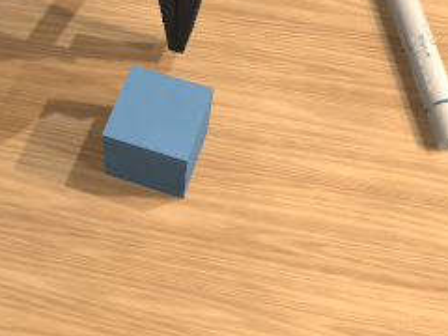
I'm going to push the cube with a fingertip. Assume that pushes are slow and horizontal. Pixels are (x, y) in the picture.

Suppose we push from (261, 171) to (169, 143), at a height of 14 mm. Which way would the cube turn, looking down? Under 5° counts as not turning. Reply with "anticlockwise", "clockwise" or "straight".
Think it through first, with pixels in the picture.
In the picture, it goes mostly left.
The center of mass is at (158, 132). Projected to the push's height, it's at (158, 139).
The push's line passes through the center of mass.
Pushing left, through the center of mass, slides it with almost no turn.
Answer: straight
